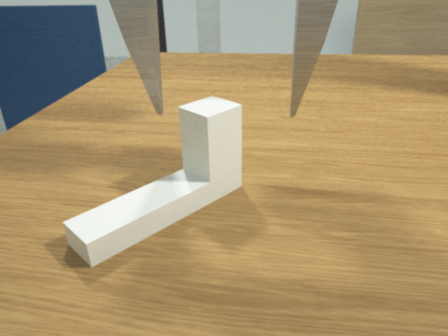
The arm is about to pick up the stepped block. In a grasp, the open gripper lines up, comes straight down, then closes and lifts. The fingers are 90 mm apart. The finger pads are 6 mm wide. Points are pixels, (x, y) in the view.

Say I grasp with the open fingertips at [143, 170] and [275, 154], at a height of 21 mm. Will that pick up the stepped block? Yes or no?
Yes
